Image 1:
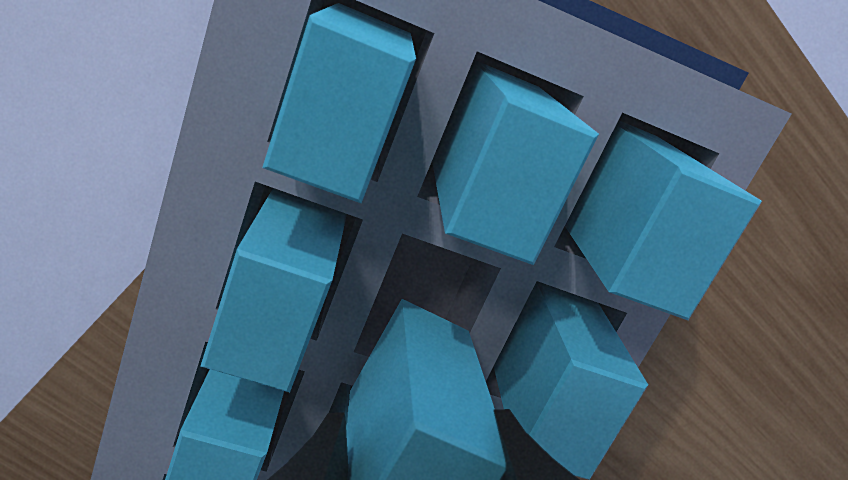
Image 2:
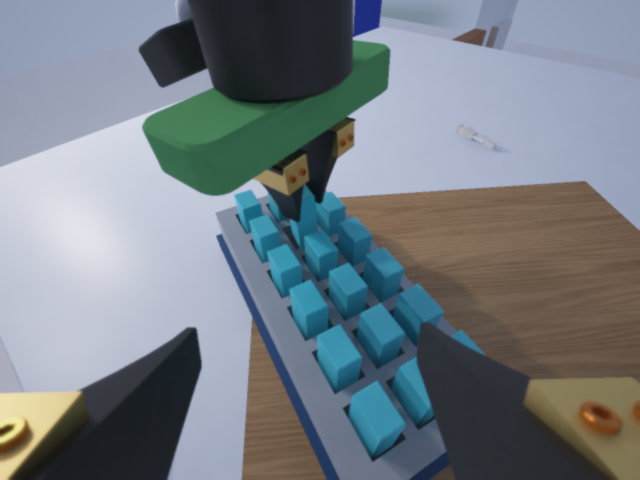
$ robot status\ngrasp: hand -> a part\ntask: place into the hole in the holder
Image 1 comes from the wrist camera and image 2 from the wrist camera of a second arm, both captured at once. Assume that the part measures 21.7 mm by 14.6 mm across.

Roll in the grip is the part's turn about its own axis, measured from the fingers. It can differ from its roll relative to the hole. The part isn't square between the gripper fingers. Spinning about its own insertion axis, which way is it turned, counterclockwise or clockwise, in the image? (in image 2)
clockwise

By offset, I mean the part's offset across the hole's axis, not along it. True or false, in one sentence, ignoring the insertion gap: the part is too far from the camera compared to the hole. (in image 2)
False, it is not too far from the camera.

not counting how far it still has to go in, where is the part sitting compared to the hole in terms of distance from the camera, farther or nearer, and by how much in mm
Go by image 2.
nearer, 8.8 mm

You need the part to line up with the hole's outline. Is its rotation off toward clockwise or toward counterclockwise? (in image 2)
It's off toward clockwise.

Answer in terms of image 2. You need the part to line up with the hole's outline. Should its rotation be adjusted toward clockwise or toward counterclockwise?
It should be adjusted toward counterclockwise.

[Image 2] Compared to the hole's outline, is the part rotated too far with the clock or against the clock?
with

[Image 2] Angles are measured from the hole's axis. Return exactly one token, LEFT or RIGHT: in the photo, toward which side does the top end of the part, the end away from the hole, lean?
LEFT

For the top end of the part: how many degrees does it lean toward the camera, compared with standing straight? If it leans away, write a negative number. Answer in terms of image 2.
-6°

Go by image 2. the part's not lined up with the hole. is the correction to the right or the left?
to the left

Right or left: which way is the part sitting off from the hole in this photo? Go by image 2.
right
